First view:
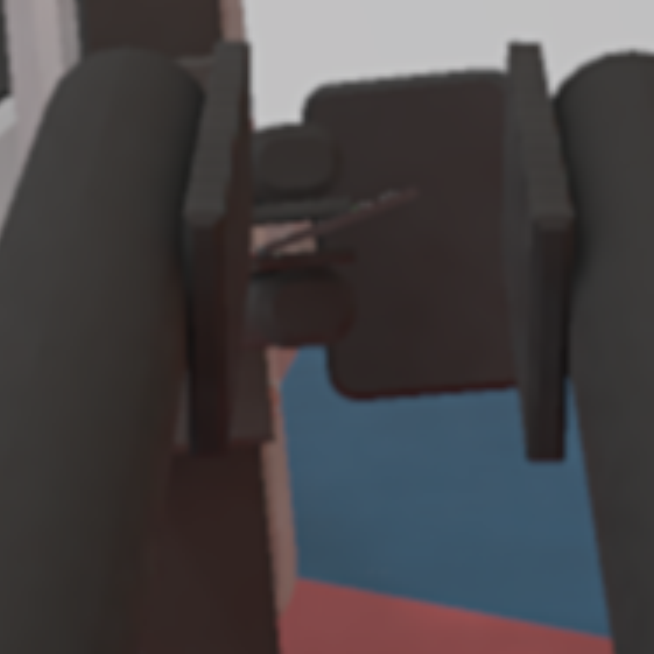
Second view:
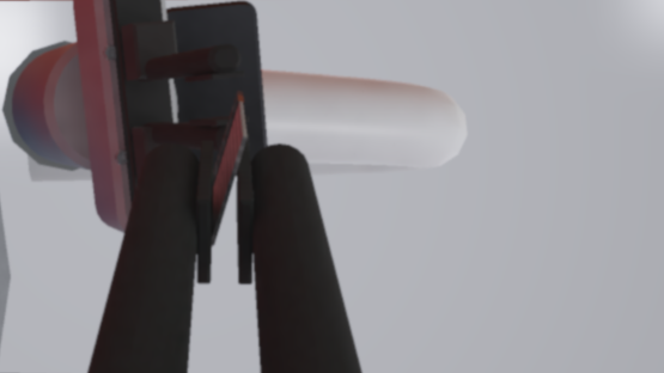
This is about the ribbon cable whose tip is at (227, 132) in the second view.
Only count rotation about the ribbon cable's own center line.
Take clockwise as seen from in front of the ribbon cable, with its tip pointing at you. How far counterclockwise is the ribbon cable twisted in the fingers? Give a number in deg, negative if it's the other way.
16
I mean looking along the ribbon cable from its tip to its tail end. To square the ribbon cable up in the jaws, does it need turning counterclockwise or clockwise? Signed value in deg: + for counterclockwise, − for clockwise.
-16
